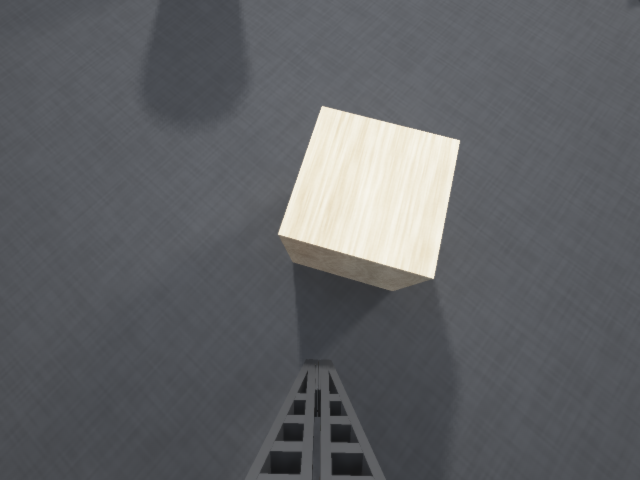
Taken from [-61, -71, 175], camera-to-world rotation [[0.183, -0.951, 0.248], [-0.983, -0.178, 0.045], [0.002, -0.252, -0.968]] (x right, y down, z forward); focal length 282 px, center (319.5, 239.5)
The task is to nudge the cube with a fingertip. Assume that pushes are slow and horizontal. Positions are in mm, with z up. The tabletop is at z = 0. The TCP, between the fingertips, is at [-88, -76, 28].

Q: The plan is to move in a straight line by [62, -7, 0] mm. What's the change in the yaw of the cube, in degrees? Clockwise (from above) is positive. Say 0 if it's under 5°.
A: 0

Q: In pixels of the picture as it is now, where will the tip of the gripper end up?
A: [351, 251]

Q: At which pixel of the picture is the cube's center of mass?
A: [362, 211]

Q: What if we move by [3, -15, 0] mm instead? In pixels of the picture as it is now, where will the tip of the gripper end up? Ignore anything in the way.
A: [349, 372]
